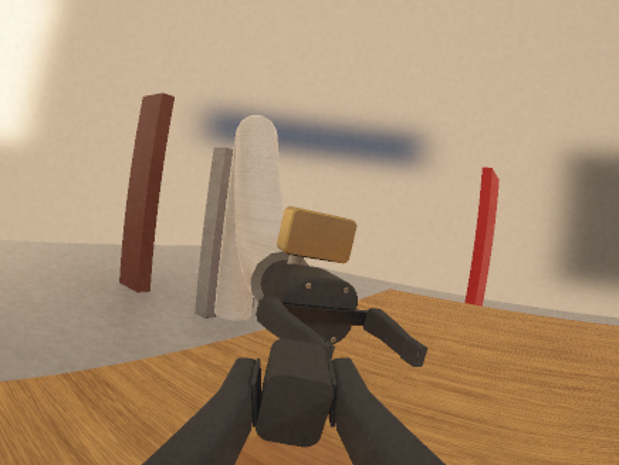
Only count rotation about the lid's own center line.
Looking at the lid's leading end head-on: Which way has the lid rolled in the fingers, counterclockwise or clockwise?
counterclockwise
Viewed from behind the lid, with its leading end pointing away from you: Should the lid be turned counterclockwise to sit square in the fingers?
yes
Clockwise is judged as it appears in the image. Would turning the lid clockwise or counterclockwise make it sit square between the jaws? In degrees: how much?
12 degrees counterclockwise
